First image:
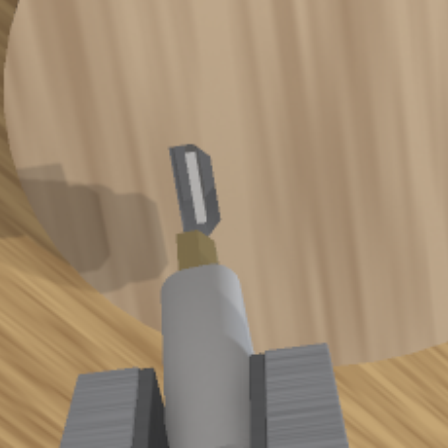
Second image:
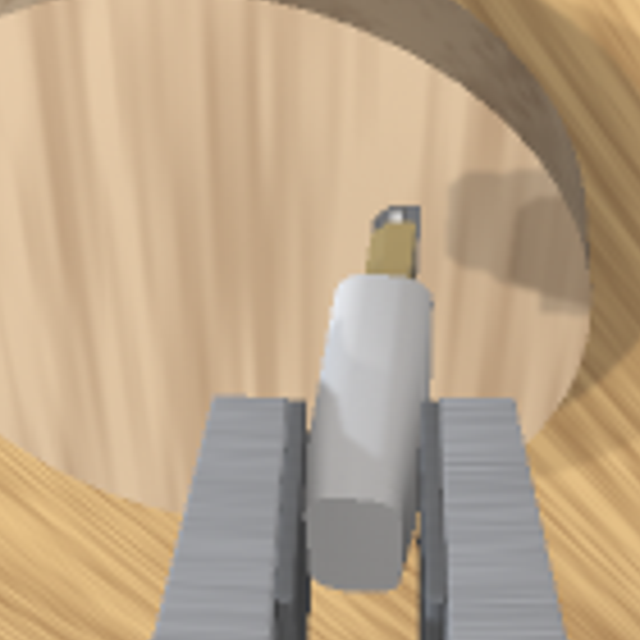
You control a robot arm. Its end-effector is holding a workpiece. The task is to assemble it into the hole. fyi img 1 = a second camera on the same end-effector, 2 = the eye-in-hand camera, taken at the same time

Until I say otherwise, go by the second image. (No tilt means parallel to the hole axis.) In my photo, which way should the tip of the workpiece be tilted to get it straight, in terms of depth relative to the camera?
Away from the camera
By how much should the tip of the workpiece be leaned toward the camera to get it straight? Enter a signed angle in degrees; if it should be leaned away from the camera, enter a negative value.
-2°
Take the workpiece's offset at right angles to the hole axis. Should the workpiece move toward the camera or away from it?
away
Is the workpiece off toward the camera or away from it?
toward
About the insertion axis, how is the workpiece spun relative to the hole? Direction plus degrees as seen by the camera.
CCW 2°
